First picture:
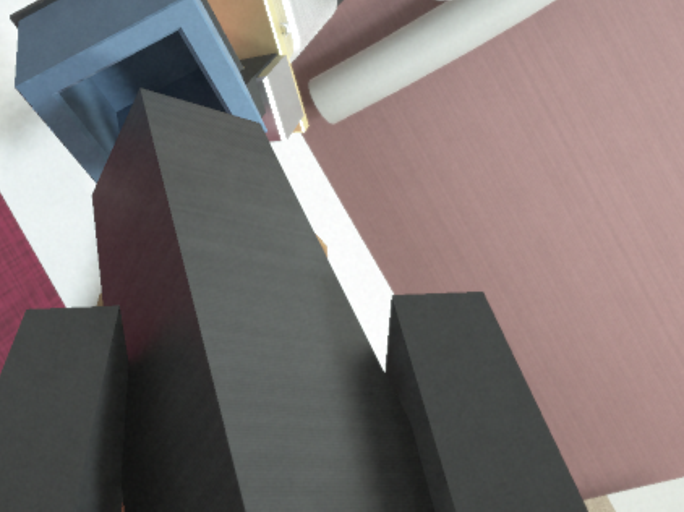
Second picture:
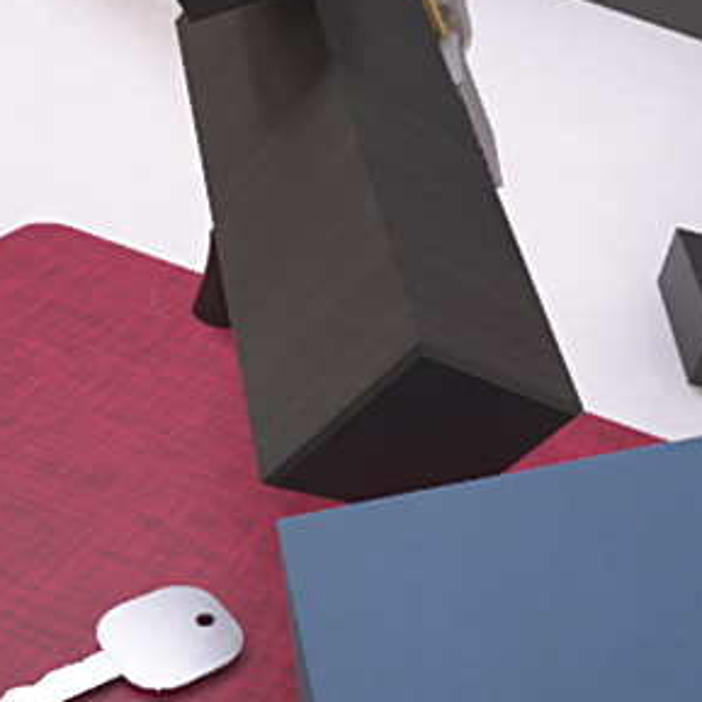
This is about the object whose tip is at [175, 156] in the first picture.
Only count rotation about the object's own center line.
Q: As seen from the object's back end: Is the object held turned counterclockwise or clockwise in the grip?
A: Clockwise
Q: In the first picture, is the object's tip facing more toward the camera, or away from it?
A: Away
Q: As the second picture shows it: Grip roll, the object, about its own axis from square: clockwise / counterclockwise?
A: Counterclockwise
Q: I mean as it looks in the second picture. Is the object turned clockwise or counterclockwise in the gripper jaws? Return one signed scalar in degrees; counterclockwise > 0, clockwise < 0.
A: 29
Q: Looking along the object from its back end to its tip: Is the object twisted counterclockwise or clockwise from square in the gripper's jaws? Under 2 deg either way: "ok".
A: Clockwise
